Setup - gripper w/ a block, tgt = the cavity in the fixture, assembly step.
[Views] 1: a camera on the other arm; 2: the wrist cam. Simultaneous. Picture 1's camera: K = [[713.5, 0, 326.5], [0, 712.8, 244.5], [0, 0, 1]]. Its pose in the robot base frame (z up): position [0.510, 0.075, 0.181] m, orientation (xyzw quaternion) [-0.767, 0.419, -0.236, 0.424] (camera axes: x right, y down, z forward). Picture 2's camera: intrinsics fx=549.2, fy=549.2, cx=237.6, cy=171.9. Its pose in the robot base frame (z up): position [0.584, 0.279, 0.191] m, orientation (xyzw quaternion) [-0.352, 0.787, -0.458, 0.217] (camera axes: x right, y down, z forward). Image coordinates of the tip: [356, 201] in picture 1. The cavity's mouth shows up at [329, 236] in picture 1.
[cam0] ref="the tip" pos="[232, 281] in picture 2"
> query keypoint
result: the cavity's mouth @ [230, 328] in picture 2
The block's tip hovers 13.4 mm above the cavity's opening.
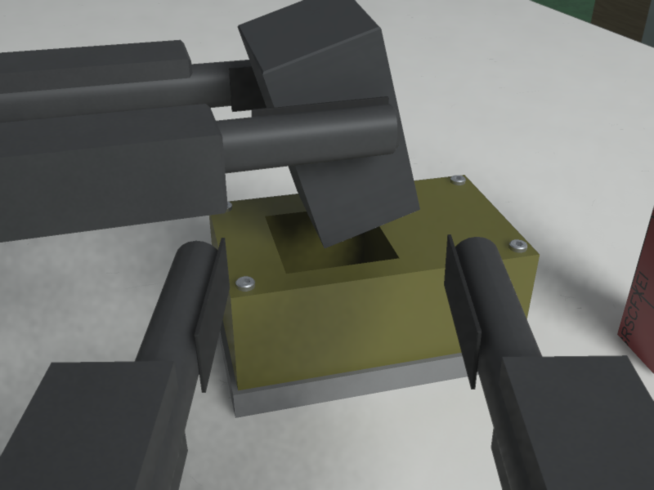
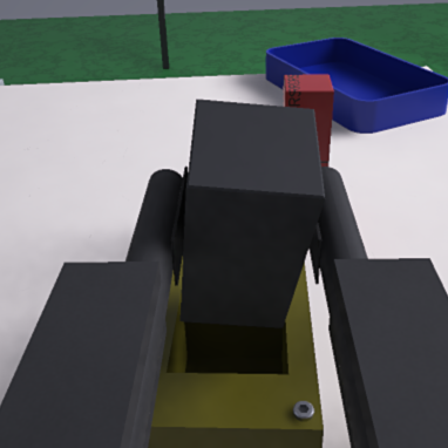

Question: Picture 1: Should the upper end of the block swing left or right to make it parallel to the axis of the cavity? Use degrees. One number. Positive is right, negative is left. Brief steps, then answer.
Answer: Tip at [356, 201]
50 mm back along its center line: [319, 77]
If it were straight, that would be at [360, 59]
The difference has a component of 40.4 px left
At about 3.28 px/mm, that's 40.4 / 3.28 = 12.3 mm
Its upper end leans asin(12.3 / 50) = 14° that way, so its tip points right
So: 14

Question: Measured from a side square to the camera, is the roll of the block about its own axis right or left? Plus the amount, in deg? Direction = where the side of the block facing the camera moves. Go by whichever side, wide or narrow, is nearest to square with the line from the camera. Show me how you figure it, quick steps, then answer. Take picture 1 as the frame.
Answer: Across its tip, its midline runs from [311, 219] to [399, 183]
Square to the camera, that would run from [310, 214] to [402, 187]
So it's rolled about 9° right
So: right, 9°

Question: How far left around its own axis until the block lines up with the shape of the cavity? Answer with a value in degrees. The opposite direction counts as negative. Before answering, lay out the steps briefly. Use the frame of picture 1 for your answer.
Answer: Across its tip, its midline runs from [311, 219] to [399, 183]
Matched to the cavity, that would run from [311, 218] to [400, 184]
So it's rolled about 2° right
So: 2

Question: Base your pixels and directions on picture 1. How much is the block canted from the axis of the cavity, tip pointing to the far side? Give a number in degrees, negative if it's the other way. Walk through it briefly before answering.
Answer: If it were straight, the block would be seen about 62° from end-on
It's seen about 51° from end-on
Its upper end leans 62 - 51 = 11° to the near side, so its tip points to the far side
So: 11
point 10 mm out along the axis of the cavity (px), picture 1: [329, 211]
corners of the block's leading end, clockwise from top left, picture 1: [299, 192], [383, 158], [418, 210], [325, 248]
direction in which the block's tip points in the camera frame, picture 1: [0.25, 0.70, 0.67]
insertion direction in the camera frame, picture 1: [-0.01, 0.85, 0.53]
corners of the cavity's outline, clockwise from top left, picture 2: [181, 290], [284, 291], [288, 374], [166, 372]
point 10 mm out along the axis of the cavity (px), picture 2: [229, 307]
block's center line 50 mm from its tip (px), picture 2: [248, 186]
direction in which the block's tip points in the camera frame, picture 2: [-0.10, 0.69, 0.72]
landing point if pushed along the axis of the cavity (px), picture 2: [233, 309]
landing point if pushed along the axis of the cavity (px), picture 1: [355, 234]
